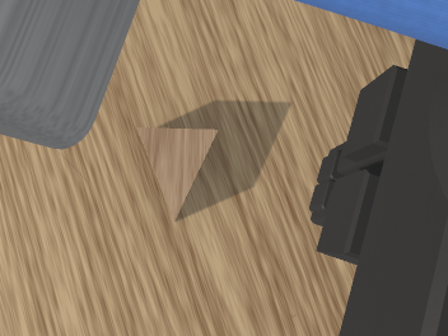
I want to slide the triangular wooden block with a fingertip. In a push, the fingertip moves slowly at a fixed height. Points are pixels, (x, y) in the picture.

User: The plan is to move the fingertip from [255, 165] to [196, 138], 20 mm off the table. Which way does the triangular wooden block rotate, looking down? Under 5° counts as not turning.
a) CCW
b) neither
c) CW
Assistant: a

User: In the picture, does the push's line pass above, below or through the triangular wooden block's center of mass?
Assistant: Above it

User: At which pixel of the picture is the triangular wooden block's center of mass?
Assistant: [176, 161]

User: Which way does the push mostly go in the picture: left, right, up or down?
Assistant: left
